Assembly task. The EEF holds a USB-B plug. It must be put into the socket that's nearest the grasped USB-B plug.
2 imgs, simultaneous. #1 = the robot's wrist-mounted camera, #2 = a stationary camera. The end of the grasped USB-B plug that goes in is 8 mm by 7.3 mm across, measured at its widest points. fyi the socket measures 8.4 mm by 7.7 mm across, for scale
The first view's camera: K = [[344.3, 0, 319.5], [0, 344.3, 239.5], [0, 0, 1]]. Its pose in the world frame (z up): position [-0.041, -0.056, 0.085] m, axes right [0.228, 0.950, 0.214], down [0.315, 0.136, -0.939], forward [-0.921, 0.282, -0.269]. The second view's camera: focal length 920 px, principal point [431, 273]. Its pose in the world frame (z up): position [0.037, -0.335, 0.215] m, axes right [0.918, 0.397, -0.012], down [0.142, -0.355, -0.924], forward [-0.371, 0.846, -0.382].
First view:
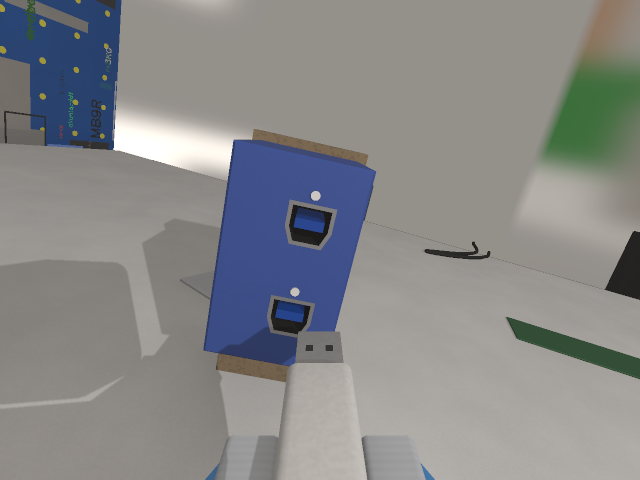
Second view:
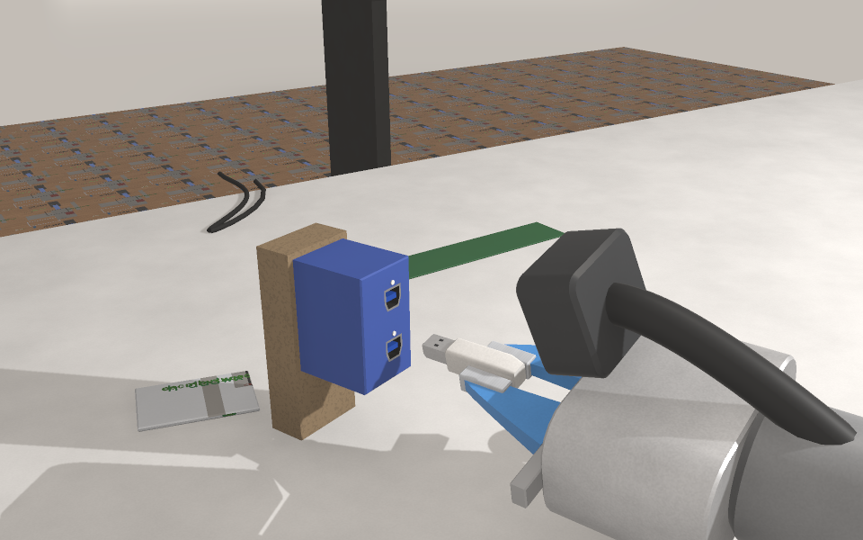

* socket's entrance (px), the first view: [289, 317]
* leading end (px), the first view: [319, 347]
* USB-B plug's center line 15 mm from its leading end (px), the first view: [319, 403]
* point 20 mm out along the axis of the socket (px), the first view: [280, 374]
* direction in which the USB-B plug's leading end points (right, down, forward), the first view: [0.00, -0.28, 0.96]
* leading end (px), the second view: [428, 346]
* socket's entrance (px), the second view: [394, 348]
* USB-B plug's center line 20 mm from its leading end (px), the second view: [469, 359]
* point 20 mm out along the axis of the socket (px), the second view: [434, 361]
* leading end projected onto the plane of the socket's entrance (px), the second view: [404, 338]
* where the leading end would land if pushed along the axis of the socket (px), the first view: [319, 316]
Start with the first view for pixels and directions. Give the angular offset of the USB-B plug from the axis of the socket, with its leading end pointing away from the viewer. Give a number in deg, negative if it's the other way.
0
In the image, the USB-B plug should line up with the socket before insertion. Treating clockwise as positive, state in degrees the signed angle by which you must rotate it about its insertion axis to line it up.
+12°
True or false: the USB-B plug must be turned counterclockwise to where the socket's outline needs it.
False
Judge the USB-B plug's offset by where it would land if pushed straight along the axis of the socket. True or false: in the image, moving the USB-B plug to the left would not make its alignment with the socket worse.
True
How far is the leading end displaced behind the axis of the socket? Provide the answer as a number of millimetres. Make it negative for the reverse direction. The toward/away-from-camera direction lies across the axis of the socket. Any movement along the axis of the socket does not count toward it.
-0.8
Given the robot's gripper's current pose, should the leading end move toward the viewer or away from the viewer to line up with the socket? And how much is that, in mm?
0.8 mm away
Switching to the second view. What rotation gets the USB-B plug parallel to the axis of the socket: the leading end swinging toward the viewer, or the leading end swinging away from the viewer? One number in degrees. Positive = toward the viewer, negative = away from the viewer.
0
